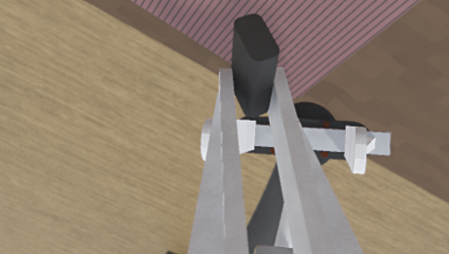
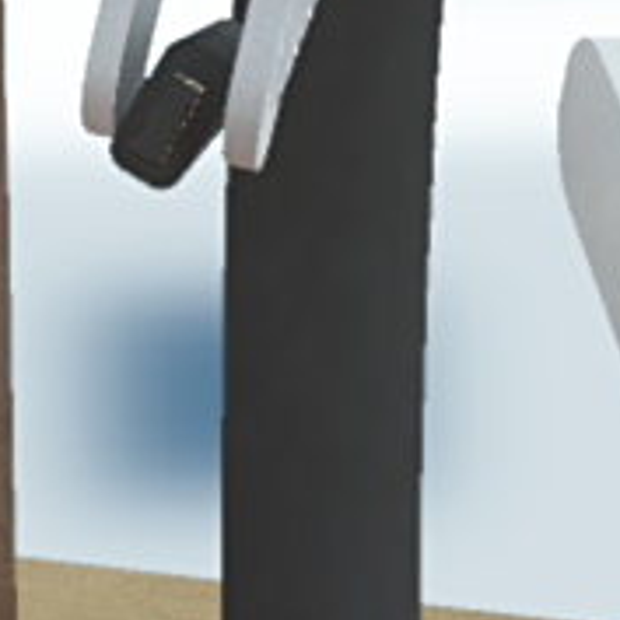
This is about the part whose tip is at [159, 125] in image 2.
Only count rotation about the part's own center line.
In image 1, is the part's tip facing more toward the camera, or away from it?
Away

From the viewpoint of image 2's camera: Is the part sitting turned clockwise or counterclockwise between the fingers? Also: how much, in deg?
Clockwise, 20°

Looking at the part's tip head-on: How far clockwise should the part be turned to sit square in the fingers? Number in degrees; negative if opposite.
-20
